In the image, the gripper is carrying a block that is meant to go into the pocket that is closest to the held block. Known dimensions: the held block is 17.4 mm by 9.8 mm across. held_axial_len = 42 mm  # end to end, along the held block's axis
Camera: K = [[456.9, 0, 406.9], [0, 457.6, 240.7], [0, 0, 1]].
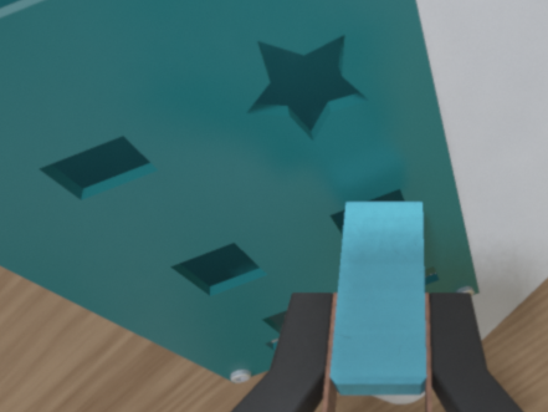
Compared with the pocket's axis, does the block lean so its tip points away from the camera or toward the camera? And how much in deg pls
Toward, 1 degree
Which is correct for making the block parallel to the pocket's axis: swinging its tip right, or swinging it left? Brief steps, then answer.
Tip at (385, 211)
30 mm back along its center line: (381, 331)
If it were straight, that would be at (421, 323)
The difference has a component of 41.2 px left
At about 4.99 px/mm, that's 41.2 / 4.99 = 8.3 mm
Its back end leans asin(8.3 / 30) = 16° that way, so its tip points right
Answer: Left
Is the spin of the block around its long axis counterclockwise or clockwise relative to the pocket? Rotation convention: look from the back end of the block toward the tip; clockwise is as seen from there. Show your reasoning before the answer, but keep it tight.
Across its tip, its midline runs from (352, 211) to (417, 211)
Matched to the pocket, that would run from (354, 216) to (417, 207)
So it's rolled about 13° clockwise
Answer: Clockwise
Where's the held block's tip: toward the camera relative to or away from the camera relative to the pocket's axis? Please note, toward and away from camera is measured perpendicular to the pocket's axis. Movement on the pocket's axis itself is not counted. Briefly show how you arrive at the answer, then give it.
Tip at (385, 211), pocket at (371, 214)
Gap along the axis ≈ 3.6 mm
Pushed straight in, it lands at (381, 200)
Its miss has a component of 9.8 px toward the camera
Scale that way ≈ 2.62 px/mm
Offset = 9.8 / 2.62 = 3.7 mm
Answer: Toward
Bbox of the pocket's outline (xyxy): [329, 188, 409, 238]
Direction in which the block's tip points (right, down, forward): [0.00, -0.84, 0.55]
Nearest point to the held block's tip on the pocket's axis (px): (374, 225)
